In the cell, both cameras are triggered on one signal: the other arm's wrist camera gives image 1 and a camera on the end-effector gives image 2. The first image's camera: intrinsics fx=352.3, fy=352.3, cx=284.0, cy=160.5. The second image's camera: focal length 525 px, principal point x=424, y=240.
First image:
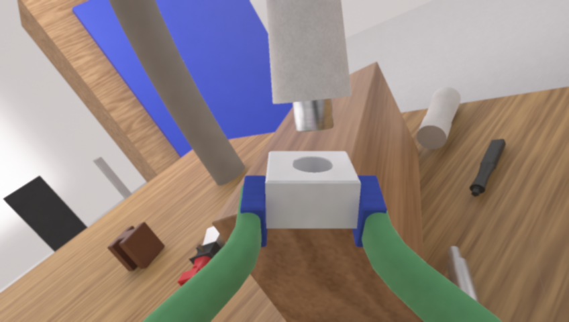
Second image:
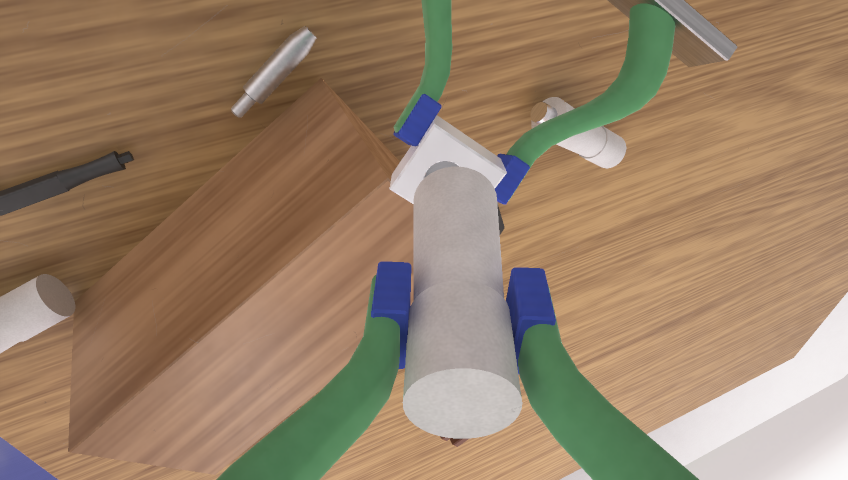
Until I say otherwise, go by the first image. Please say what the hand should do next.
Tilt the gripped part's tail end 7° to the right and 11° toward the viewer, pivoting on its tip. Move the gripped part 4.0 mm away from the viewer. Then guide it straight in.
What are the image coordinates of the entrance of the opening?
x=312, y=163
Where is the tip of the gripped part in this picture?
x=314, y=129
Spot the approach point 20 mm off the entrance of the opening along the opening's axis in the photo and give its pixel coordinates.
x=314, y=103
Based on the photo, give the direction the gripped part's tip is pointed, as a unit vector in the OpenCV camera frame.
[0.10, 0.98, 0.18]
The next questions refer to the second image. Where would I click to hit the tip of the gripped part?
x=454, y=185
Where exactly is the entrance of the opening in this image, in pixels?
x=444, y=181
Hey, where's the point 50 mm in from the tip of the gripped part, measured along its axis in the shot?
x=458, y=310
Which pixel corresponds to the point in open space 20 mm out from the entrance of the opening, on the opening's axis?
x=447, y=204
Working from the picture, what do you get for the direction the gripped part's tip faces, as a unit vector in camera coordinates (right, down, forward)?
[0.03, -0.62, 0.78]
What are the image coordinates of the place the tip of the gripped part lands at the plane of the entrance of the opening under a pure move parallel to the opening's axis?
x=452, y=171
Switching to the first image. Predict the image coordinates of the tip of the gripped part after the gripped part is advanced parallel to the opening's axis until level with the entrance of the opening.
x=313, y=168
